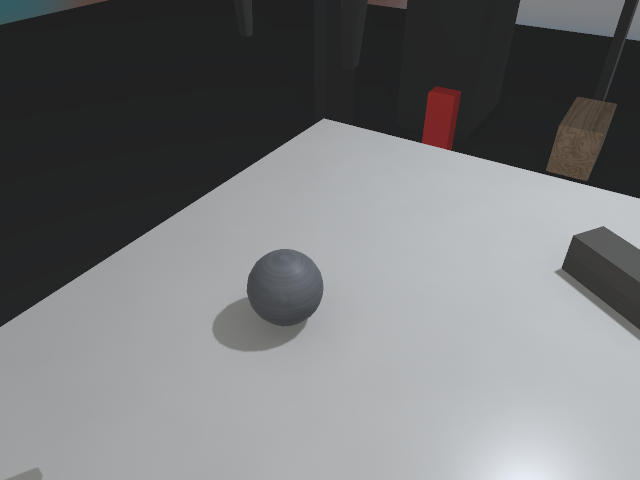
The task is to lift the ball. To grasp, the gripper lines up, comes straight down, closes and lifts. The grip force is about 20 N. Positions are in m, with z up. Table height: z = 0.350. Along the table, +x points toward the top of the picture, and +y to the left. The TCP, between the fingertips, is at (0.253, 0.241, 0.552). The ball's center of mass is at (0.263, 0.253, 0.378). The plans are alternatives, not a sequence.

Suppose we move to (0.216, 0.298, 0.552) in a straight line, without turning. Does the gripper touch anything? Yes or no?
No

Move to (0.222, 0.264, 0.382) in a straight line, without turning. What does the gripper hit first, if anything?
Nothing

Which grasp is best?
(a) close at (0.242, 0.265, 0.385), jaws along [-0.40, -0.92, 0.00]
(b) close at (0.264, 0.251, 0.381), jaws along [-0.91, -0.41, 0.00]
(b)
